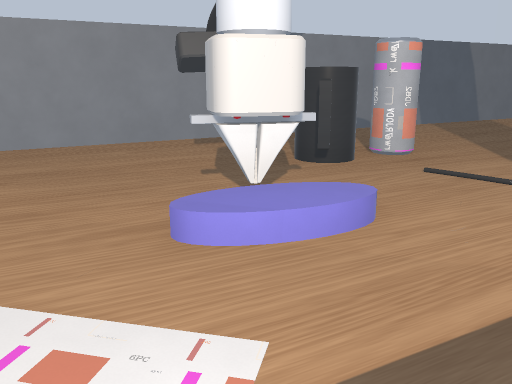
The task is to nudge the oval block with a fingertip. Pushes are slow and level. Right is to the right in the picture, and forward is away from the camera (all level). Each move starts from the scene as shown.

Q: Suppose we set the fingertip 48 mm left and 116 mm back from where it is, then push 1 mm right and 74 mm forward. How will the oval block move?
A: It slides, and turns clockwise by about 30° (seen from above).

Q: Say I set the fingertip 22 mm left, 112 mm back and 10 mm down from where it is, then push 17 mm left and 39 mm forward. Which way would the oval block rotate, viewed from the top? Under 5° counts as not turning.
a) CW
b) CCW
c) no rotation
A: a

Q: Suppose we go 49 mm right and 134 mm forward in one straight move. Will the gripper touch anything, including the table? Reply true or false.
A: true

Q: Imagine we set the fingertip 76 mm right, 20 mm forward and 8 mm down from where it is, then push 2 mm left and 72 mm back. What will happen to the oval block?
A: It slides, and turns clockwise by about 25° (seen from above).

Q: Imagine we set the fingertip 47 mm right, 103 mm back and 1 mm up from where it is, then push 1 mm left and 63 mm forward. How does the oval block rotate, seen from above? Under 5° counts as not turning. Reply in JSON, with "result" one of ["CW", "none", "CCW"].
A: {"result": "CCW"}

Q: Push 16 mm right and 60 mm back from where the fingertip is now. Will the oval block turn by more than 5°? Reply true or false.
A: false

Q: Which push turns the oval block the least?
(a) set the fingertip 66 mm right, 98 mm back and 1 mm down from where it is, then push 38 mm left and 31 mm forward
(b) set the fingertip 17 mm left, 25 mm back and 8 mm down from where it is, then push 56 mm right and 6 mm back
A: (a)

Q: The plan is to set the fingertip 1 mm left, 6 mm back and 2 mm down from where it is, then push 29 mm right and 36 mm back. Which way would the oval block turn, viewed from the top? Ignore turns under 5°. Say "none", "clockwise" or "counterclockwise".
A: clockwise

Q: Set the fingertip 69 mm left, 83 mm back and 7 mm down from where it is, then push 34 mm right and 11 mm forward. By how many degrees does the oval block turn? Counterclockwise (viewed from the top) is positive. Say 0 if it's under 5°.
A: 0

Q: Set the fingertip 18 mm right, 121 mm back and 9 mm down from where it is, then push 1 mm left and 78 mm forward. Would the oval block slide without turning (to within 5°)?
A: Yes.

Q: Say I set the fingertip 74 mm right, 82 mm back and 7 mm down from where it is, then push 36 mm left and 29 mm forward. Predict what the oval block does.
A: It slides, and turns counterclockwise by about 15° (seen from above).

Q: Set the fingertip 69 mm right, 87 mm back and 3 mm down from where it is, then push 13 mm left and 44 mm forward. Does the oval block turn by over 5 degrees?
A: Yes

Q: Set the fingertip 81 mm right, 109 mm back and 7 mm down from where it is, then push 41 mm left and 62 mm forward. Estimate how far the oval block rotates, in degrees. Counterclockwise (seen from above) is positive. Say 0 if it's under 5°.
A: 23

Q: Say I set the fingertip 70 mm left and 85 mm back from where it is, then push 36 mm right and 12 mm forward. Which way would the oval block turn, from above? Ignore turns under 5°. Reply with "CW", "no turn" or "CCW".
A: no turn

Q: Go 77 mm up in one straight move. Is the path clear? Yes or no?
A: Yes
